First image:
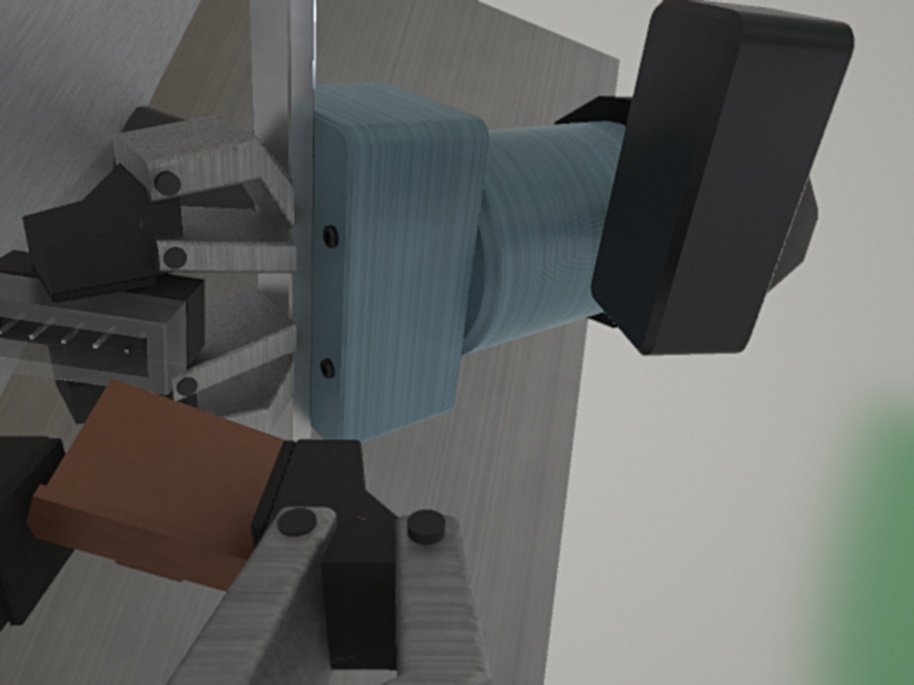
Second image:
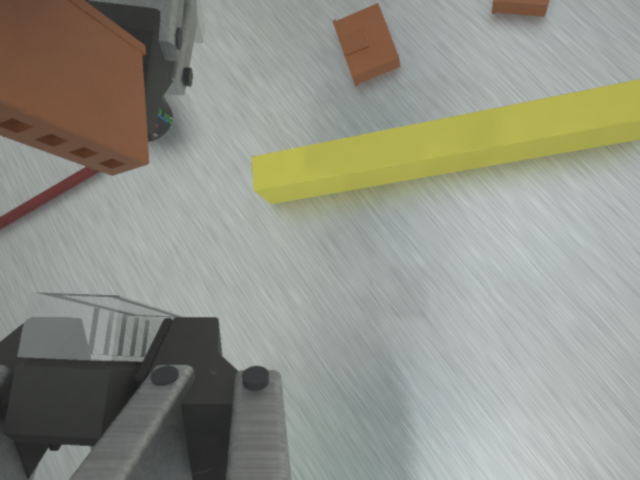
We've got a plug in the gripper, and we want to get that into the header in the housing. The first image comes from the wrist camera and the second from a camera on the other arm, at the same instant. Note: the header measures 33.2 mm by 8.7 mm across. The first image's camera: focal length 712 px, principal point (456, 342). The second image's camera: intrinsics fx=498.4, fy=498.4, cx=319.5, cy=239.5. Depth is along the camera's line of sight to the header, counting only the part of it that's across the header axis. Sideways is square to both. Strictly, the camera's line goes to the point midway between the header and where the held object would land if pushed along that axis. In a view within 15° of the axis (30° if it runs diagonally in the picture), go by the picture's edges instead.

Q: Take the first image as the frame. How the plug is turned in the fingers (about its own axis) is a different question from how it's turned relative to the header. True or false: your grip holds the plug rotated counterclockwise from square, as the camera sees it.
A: False
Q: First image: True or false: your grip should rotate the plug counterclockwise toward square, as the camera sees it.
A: True
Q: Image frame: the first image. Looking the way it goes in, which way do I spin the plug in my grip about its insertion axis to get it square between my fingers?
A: Counterclockwise
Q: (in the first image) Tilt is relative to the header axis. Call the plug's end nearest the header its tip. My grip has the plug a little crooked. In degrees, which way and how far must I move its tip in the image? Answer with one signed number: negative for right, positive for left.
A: -8°
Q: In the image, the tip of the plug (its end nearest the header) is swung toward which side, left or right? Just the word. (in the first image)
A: left
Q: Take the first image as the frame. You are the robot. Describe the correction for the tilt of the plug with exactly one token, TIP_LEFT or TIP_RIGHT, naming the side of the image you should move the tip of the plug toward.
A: TIP_RIGHT
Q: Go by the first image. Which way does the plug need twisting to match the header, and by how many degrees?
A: Counterclockwise, 19°
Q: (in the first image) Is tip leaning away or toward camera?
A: toward
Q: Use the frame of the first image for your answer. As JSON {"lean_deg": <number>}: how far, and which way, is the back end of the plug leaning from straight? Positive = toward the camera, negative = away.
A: {"lean_deg": -7}
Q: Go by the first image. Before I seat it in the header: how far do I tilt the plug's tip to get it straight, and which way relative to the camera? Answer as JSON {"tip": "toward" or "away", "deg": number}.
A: {"tip": "away", "deg": 7}
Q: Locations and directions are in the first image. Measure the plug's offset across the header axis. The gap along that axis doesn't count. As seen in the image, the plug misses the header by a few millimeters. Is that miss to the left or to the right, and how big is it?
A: To the right, 29 mm
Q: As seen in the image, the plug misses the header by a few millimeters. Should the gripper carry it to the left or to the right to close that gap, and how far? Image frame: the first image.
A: To the left, 29 mm
